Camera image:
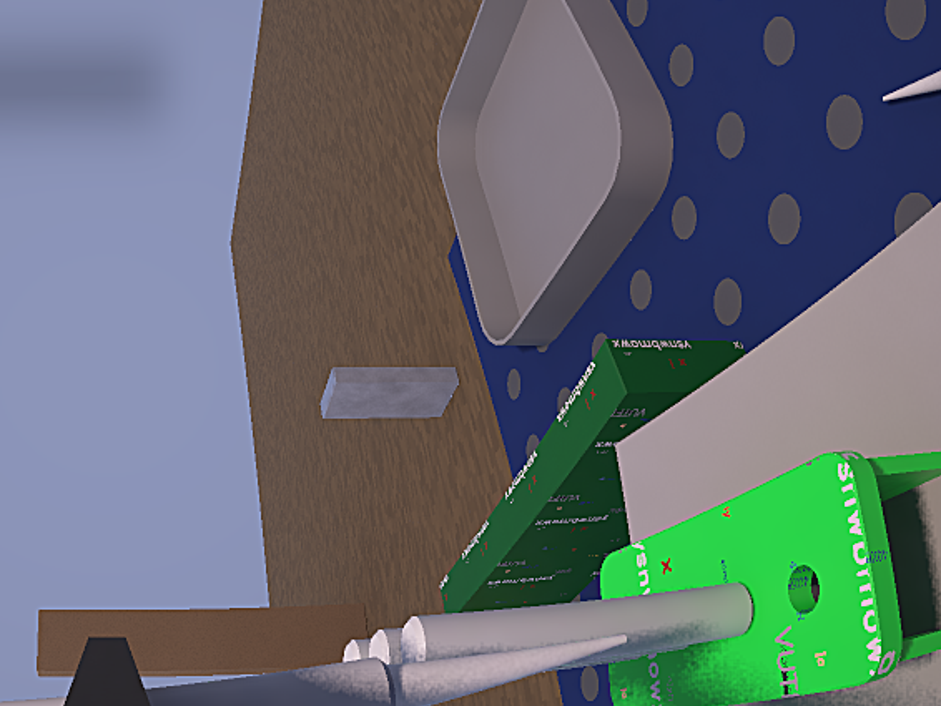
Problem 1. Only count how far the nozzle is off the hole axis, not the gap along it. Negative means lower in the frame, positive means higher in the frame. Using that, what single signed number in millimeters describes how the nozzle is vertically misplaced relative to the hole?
-3.2 mm

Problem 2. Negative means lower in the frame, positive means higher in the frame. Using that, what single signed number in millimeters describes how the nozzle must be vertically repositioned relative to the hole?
+3.2 mm

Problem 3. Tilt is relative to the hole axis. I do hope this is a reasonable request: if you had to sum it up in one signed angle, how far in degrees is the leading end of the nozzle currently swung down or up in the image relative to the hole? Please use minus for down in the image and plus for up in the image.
+6°

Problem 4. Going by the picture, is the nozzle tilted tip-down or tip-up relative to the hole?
tip-up

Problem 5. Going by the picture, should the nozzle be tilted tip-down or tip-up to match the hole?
tip-down

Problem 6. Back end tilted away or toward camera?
away

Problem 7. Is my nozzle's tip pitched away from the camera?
No.
